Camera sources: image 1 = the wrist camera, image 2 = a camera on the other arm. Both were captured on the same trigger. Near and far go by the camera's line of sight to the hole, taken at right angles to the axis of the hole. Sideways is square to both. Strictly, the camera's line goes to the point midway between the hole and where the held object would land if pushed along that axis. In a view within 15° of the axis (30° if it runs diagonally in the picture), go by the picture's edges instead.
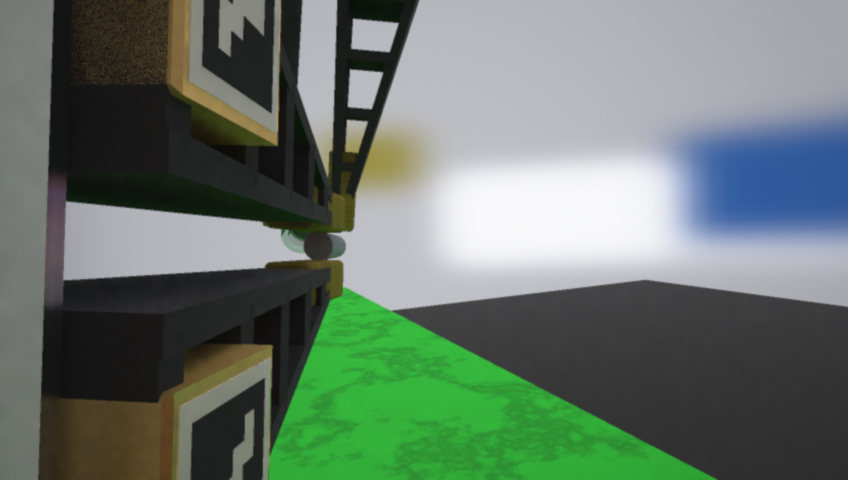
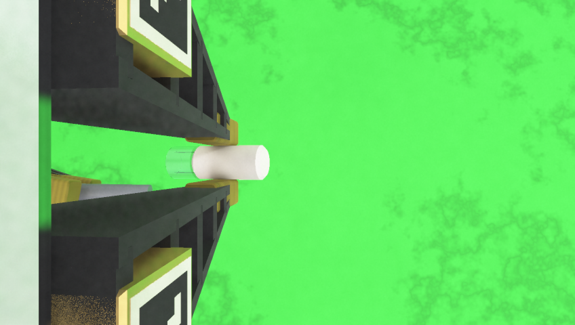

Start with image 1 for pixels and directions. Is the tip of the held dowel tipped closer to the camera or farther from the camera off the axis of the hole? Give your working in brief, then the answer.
Tip at (334, 246)
30 mm back along its center line: (319, 246)
If it were straight, that would be at (319, 294)
The difference has a component of 41.4 px closer to the camera
At about 4.28 px/mm, that's 41.4 / 4.28 = 9.7 mm
Its back end leans asin(9.7 / 30) = 19° that way, so its tip points farther from the camera
Final answer: farther

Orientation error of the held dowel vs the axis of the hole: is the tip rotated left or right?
right
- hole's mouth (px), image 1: (300, 235)
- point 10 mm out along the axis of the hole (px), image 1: (293, 248)
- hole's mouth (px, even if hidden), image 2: (174, 162)
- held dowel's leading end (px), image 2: (150, 193)
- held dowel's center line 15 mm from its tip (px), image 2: (105, 192)
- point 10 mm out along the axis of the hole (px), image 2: (149, 162)
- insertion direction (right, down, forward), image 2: [0.96, 0.00, -0.28]
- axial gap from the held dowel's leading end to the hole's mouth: 9.2 mm
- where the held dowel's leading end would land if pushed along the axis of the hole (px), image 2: (173, 194)
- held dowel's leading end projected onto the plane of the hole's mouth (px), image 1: (338, 235)
